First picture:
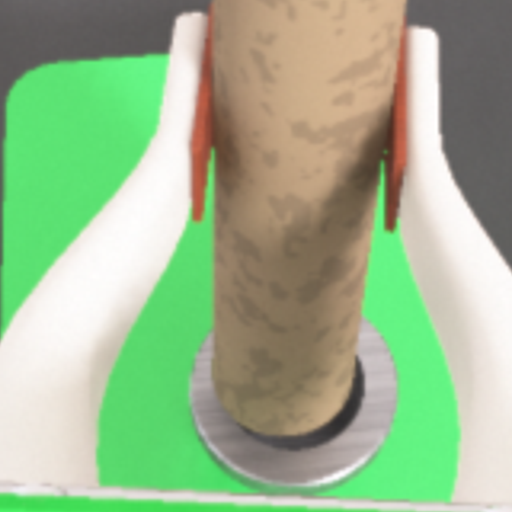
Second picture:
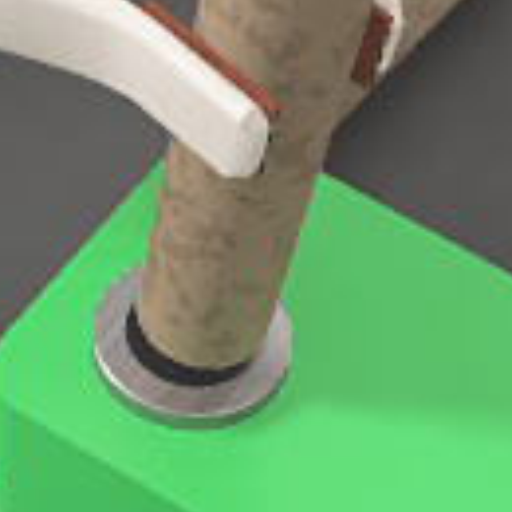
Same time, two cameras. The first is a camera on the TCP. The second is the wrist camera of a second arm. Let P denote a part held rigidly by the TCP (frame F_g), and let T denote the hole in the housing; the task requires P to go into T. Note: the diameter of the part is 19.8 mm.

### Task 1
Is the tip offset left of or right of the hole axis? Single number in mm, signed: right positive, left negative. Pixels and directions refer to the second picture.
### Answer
1
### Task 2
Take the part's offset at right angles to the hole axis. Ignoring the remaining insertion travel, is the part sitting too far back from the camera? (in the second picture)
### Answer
Yes.
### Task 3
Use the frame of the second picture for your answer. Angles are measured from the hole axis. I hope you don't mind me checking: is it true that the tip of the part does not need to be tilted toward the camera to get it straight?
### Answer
No
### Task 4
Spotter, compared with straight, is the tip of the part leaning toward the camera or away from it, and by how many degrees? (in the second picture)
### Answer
Away from the camera, 3°
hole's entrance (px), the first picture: (295, 382)
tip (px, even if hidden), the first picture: (282, 374)
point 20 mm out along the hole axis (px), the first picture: (300, 314)
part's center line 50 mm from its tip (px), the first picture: (299, 145)
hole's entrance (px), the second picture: (192, 331)
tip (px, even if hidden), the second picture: (202, 314)
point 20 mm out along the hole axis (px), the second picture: (204, 244)
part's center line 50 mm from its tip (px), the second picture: (261, 91)
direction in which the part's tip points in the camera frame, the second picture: [-0.16, 0.45, 0.88]
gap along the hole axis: 2 mm
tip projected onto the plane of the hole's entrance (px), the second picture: (201, 324)
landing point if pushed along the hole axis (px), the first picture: (282, 381)
